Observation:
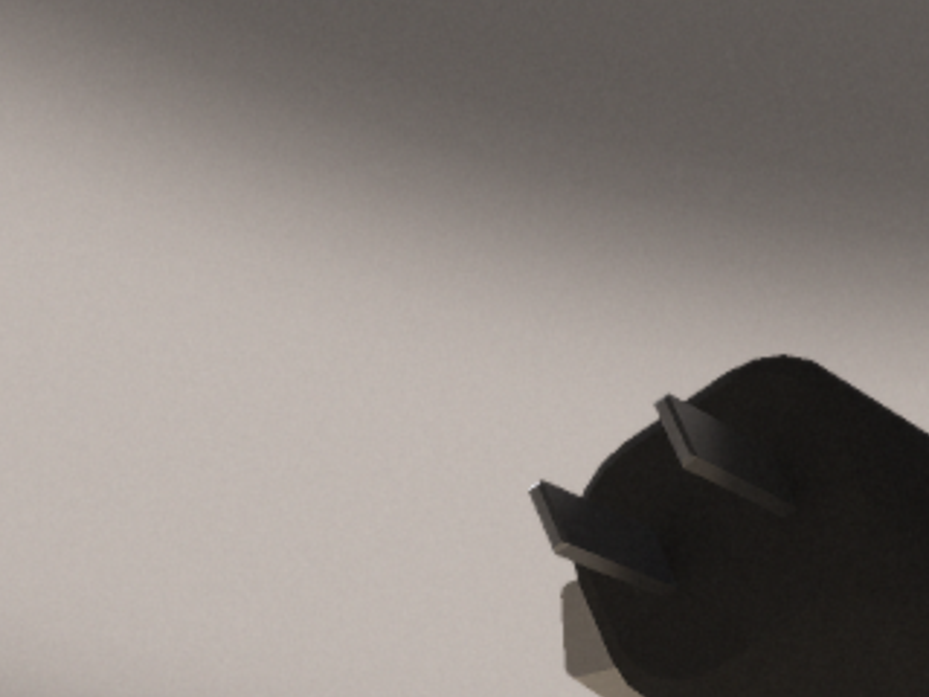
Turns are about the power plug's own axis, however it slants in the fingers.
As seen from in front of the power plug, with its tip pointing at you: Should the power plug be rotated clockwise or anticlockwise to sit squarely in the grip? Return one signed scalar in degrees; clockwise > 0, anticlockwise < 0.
18.5
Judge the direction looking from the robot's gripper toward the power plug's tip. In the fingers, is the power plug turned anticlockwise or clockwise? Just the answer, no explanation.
Clockwise
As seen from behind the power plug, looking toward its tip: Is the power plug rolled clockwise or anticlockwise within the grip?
Clockwise
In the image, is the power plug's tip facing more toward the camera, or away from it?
Toward
